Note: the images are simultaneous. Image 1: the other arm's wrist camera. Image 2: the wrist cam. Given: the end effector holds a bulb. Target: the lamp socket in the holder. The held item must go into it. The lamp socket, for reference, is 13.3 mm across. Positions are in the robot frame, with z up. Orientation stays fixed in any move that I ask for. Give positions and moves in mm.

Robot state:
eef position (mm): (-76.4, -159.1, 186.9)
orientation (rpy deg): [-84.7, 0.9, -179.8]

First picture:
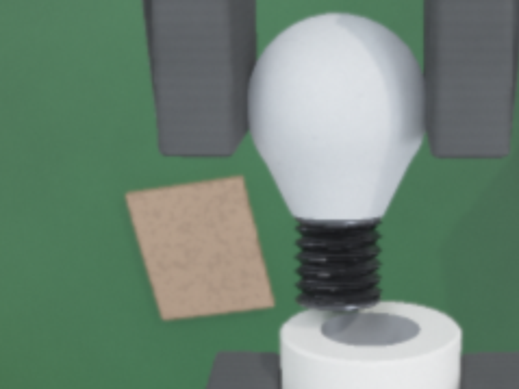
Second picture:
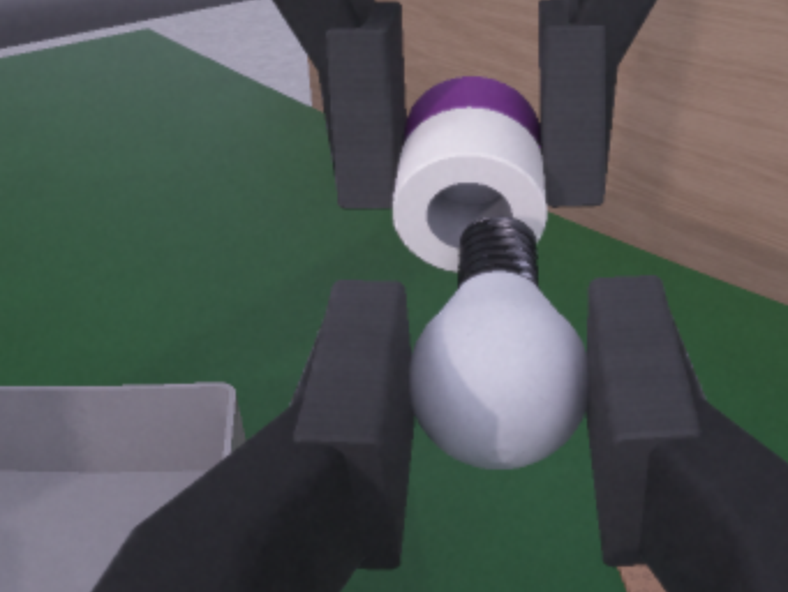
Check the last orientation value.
[-84.7, 0.9, -179.8]
